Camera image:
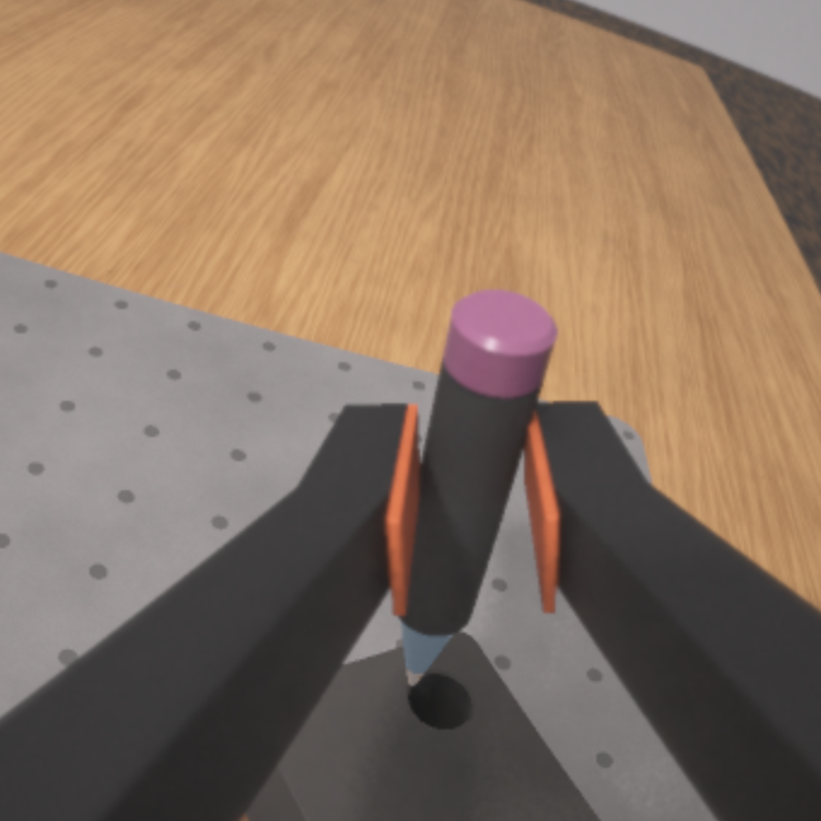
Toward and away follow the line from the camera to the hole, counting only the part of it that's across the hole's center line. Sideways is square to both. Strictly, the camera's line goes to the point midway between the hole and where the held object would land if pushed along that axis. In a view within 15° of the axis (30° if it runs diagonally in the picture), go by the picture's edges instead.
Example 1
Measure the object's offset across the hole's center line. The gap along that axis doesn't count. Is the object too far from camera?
No
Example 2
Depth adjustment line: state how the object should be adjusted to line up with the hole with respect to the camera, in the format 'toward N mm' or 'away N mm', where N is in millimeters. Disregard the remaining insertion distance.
away 13 mm
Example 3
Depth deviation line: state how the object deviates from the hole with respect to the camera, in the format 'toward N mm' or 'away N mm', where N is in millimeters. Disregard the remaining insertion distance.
toward 13 mm
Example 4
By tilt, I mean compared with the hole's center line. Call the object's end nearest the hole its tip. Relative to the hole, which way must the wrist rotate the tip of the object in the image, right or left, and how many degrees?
Left, 8 degrees
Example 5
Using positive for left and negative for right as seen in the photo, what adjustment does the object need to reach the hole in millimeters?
-7 mm
